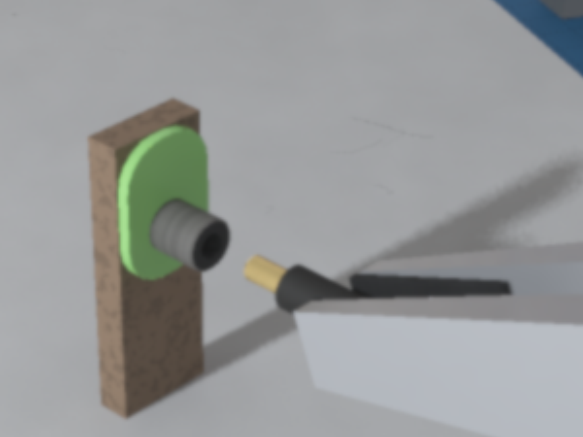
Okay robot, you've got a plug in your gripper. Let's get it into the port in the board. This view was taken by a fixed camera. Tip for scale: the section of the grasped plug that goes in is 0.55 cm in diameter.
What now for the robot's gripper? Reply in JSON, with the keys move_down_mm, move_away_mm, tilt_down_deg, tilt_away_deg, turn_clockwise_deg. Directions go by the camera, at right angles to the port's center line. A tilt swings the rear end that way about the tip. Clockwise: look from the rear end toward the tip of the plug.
{"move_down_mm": 0.0, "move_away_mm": 0.0, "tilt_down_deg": 0, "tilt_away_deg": 0, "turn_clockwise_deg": 0}
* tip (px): x=250, y=266
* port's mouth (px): x=211, y=245
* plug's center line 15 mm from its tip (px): x=306, y=294
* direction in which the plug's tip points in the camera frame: [-0.78, -0.36, 0.51]
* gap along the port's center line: 10.9 mm
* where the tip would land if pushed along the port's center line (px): x=211, y=246
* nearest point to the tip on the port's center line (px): x=250, y=266
